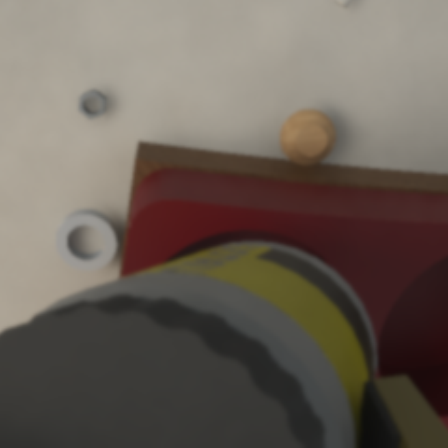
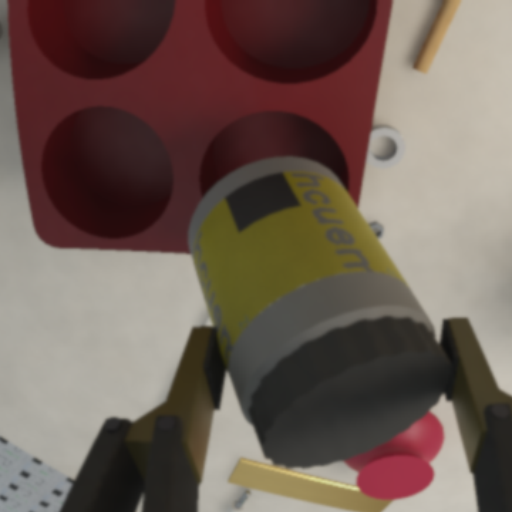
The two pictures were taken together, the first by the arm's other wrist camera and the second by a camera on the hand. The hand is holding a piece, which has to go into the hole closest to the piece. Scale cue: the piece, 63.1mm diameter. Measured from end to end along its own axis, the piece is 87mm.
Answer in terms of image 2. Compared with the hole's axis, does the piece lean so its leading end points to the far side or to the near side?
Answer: near side
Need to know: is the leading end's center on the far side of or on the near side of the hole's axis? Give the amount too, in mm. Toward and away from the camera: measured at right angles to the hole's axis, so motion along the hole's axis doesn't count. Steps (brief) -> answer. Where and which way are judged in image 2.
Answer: Image 2: leading end at (268, 223), hole at (273, 183)
Image 1: leading end at (254, 357), hole at (242, 328)
Let g be the gap along the axis, d the offset away from image 2's camera, and s the offset to the right in image 2
s ≈ 1.0 mm
In image 2 it looks 15.7 mm out along the axis: 0.4 g + 0.92 d - 0.01 s = 15.7
In image 1 it looks 8.5 mm out along the axis: 0.47 g - 0.78 d - 0.4 s = 8.5
Solving: g = 27.5 mm, d = 5.1 mm
Final answer: far side, 5.1 mm
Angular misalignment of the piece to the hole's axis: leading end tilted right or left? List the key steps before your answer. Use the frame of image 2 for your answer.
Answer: Leading end at (268, 223)
50 mm back along its center line: (314, 320)
If it were straight, that would be at (255, 300)
The difference has a component of 63.1 px right
At about 3.18 px/mm, that's 63.1 / 3.18 = 19.8 mm
Its back end leans asin(19.8 / 50) = 23° that way, so its leading end points left
Final answer: left
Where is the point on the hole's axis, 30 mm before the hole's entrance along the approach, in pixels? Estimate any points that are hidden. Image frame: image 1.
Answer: (253, 379)
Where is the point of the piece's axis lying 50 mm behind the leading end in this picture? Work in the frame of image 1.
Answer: (193, 420)
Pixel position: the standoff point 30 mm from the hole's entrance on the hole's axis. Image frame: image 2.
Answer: (267, 214)
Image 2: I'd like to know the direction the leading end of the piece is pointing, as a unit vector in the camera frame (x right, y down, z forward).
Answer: [-0.40, -0.76, 0.51]
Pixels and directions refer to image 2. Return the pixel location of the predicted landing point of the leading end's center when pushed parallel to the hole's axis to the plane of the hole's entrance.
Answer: (273, 194)
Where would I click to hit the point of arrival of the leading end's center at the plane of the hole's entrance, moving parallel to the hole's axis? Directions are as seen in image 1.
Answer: (243, 312)
